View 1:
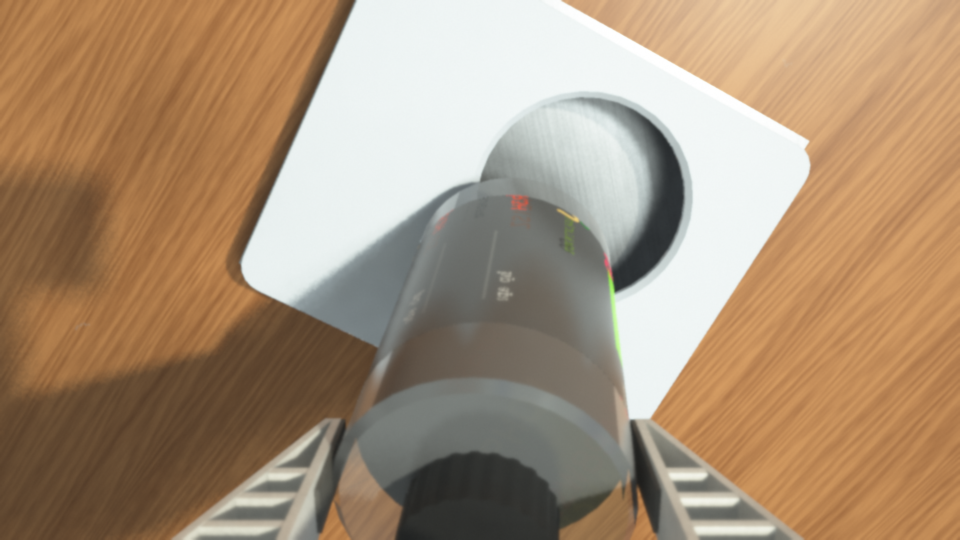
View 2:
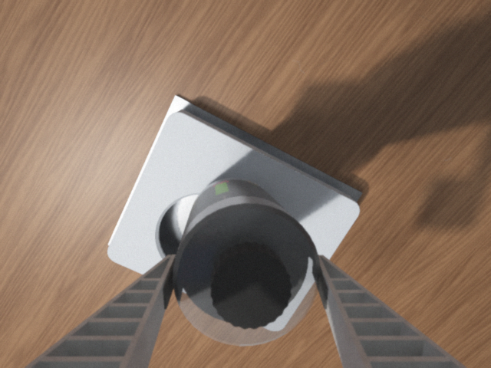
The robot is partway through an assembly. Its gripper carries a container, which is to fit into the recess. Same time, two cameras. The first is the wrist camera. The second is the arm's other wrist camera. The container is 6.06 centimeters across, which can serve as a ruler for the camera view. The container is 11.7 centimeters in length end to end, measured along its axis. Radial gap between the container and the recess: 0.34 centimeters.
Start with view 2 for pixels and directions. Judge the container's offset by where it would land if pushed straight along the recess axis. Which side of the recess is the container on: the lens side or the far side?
the lens side
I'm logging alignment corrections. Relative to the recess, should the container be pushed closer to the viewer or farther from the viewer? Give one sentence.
It should be pushed farther from the viewer.
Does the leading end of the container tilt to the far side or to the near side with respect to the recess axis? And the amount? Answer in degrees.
far side, 11°
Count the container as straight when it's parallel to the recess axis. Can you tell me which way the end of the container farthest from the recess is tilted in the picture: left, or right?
Right
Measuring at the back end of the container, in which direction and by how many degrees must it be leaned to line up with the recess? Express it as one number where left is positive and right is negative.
+3°
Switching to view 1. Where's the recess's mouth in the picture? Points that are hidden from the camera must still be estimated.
(581, 204)
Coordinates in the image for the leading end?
(513, 265)
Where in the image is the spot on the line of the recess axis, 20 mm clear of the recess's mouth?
(589, 219)
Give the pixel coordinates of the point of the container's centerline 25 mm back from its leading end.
(508, 305)
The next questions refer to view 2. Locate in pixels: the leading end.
(233, 220)
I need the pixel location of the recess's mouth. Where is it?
(204, 239)
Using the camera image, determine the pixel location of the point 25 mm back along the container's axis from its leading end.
(235, 229)
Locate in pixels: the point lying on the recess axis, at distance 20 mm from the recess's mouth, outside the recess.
(200, 252)
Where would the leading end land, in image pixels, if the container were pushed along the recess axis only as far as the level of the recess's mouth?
(234, 216)
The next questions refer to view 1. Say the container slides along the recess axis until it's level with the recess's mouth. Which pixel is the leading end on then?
(512, 258)
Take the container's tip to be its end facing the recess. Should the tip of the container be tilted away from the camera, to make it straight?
Yes
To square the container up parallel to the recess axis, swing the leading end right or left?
left
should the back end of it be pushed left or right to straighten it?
right
